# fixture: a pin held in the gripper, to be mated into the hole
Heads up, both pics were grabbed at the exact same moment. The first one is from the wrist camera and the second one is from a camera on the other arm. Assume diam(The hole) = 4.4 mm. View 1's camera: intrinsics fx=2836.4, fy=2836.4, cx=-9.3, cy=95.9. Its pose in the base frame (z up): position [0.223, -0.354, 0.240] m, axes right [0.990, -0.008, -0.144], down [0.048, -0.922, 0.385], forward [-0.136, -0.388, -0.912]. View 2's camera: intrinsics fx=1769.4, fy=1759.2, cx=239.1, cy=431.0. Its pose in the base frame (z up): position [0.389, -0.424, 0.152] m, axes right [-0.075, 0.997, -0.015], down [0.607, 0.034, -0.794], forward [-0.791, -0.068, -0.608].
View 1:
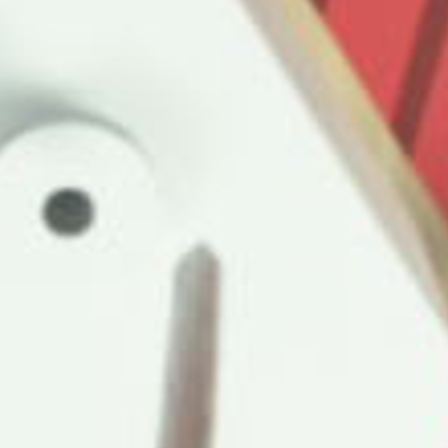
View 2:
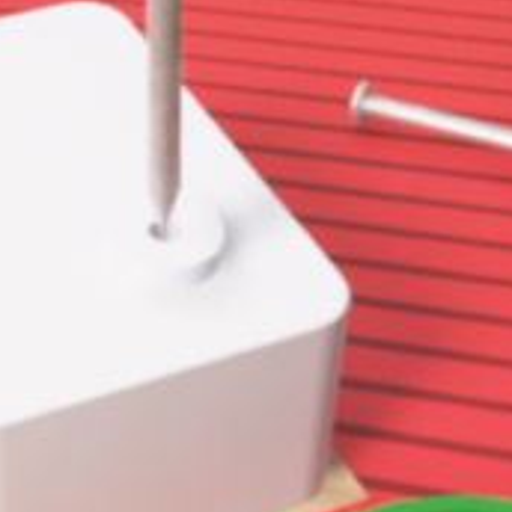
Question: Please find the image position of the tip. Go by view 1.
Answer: (202, 242)
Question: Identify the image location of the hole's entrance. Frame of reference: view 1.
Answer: (68, 212)
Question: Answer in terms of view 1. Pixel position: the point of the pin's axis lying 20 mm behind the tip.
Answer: (193, 353)
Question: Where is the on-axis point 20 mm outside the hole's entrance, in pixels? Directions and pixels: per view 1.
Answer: (72, 308)
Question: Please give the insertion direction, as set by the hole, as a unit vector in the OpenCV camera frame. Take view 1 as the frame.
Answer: [0.01, -0.31, 0.95]
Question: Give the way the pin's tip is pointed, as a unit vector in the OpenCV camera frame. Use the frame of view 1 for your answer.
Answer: [0.10, -0.34, 0.94]
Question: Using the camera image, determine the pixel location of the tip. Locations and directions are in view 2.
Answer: (163, 229)
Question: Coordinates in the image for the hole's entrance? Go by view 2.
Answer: (165, 230)
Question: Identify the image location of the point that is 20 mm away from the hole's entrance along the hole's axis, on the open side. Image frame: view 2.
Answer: (170, 98)
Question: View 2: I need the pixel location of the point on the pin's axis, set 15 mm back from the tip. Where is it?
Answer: (164, 118)
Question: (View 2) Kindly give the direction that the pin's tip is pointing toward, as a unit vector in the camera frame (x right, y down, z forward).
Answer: [-0.03, 0.76, 0.65]
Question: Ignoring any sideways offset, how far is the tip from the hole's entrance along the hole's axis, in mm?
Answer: 8.3 mm
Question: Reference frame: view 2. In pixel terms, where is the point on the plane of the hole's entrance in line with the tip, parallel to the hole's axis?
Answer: (161, 283)
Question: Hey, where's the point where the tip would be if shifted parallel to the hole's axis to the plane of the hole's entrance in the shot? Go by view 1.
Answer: (195, 204)
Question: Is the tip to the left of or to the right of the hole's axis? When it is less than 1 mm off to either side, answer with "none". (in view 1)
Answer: Right
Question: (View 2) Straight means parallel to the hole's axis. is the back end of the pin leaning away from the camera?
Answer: yes
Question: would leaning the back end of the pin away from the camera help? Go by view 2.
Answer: no
